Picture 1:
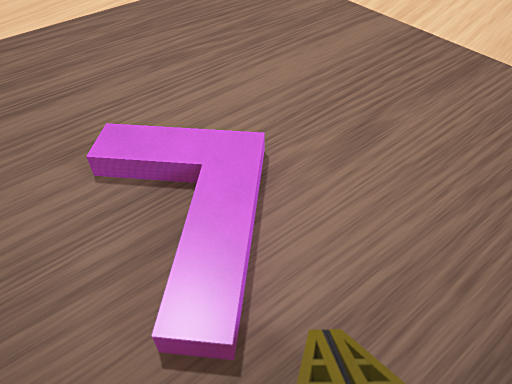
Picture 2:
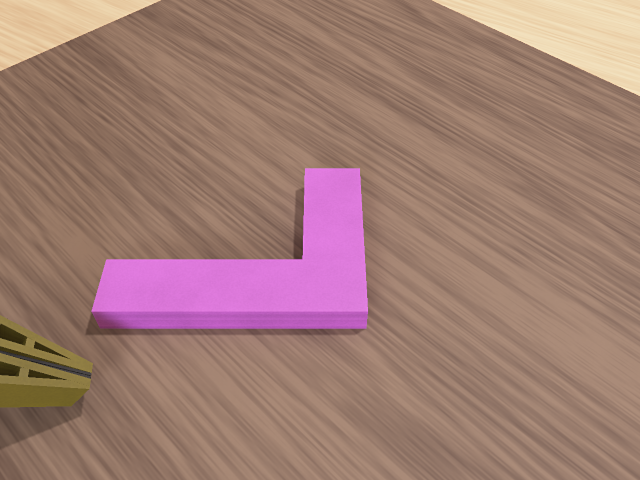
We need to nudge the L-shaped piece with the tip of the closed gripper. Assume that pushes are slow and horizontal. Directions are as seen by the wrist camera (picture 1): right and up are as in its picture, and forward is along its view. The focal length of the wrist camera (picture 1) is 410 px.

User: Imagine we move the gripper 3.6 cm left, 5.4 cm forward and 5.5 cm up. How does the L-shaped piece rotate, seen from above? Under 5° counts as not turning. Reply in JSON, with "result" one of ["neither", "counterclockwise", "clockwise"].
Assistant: {"result": "neither"}

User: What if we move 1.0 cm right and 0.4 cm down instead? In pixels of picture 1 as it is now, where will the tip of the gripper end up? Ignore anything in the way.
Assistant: (353, 362)

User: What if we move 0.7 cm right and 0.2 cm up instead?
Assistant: (346, 346)
